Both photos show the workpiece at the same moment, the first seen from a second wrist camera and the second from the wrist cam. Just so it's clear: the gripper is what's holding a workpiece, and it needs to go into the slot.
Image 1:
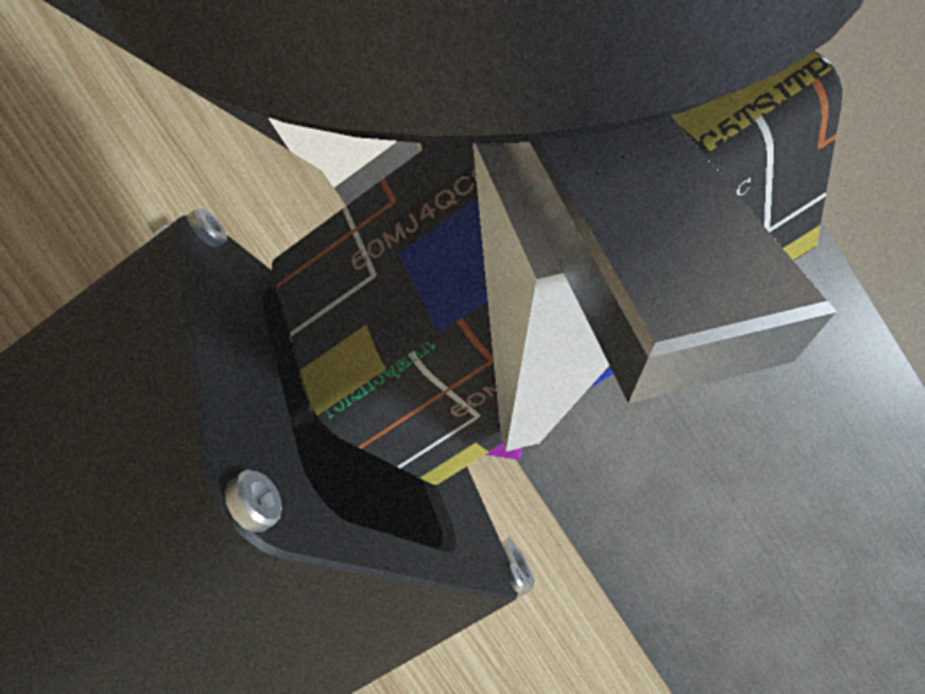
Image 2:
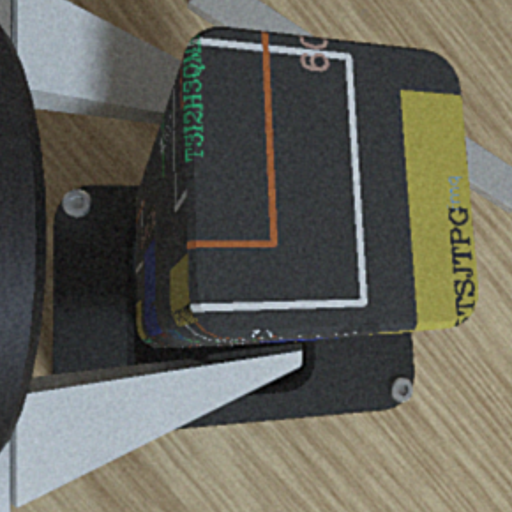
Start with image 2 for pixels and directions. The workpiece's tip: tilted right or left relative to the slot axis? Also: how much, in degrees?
0 deg
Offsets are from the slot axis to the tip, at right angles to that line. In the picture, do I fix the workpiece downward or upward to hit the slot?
Fix it downward in the picture.
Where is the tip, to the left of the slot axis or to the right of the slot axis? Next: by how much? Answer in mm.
1.5 mm left
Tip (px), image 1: [356, 376]
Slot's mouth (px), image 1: [365, 421]
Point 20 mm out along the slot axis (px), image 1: [451, 366]
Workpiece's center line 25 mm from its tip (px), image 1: [457, 308]
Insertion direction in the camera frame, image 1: [-0.83, 0.54, 0.13]
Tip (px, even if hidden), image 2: [220, 262]
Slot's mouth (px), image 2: [224, 300]
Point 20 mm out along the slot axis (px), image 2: [241, 294]
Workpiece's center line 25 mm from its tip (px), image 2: [241, 247]
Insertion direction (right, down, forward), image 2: [-0.34, 0.15, 0.93]
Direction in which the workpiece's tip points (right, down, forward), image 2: [-0.33, 0.16, 0.93]
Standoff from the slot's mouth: 1.6 mm
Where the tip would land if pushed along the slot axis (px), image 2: [219, 263]
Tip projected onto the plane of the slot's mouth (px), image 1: [350, 381]
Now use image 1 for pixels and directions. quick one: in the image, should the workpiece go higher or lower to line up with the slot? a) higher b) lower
b
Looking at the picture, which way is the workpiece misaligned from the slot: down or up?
Up
